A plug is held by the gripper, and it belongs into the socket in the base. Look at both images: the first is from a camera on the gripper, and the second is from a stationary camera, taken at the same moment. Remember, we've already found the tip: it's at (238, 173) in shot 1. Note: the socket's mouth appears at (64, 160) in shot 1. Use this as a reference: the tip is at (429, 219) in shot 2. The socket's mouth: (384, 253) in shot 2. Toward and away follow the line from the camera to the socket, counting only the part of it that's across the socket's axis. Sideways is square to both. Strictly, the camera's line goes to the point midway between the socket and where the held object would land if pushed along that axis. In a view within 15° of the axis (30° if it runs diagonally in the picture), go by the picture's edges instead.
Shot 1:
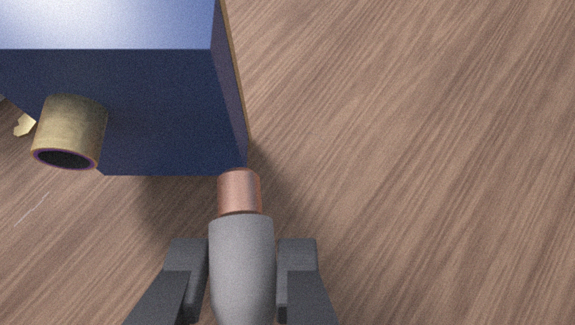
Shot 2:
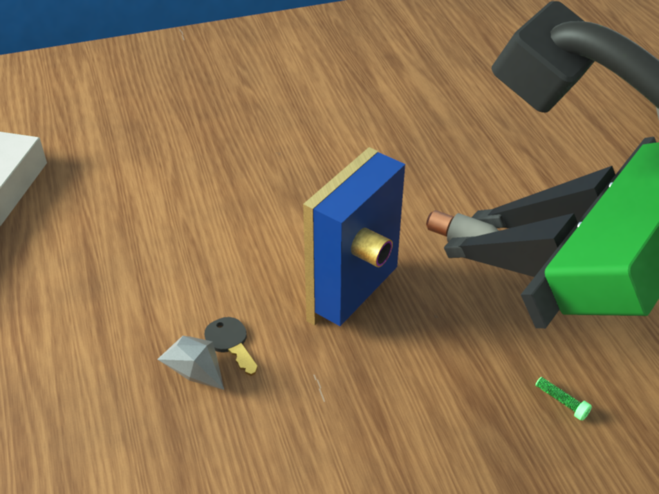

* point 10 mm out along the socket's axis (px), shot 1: (55, 197)
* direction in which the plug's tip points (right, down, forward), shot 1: [-0.11, -0.91, 0.40]
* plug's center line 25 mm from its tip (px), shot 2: (472, 234)
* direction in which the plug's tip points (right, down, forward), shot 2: [-0.86, -0.34, 0.38]
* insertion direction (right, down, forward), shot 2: [-0.80, -0.41, 0.43]
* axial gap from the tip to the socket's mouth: 0.6 mm
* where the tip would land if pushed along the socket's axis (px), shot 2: (428, 218)
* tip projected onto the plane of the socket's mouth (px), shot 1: (238, 171)
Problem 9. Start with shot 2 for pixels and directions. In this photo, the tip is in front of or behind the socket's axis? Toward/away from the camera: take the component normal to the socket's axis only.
behind
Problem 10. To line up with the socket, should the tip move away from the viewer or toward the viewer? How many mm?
toward, 34.9 mm
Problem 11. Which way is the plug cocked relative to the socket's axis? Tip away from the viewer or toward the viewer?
toward
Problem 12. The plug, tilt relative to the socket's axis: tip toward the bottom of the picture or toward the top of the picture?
down
